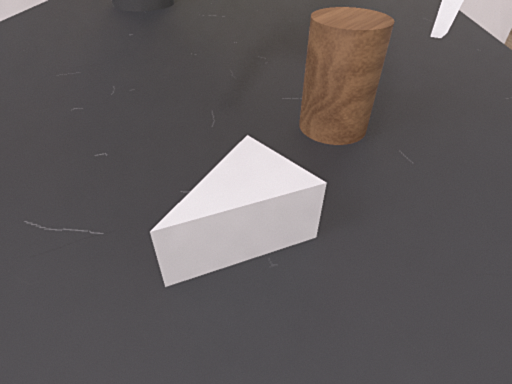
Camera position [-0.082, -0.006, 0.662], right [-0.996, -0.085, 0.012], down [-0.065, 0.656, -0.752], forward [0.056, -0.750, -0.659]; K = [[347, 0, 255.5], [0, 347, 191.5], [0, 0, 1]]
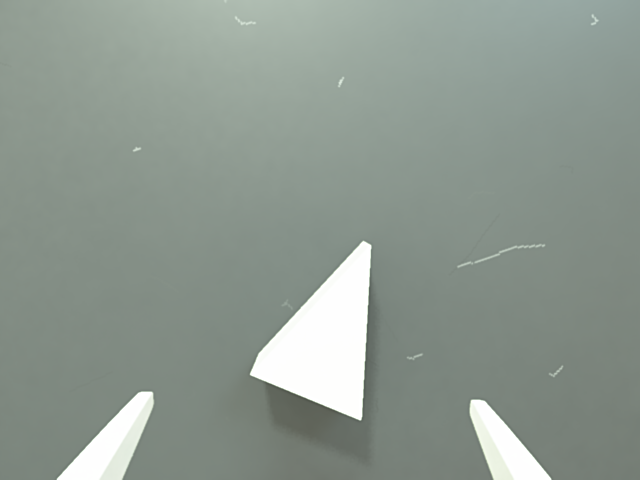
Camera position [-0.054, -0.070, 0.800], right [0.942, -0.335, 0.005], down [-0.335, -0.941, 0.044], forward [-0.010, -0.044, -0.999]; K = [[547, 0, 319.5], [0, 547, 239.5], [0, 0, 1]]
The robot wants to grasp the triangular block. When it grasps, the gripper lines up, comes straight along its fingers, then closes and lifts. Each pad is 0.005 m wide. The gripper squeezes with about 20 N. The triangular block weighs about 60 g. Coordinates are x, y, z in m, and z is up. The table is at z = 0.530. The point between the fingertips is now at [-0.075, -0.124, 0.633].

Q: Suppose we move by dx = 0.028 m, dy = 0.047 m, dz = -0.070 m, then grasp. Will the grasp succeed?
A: No

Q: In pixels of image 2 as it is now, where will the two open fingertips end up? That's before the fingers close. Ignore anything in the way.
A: [224, 221] and [450, 227]
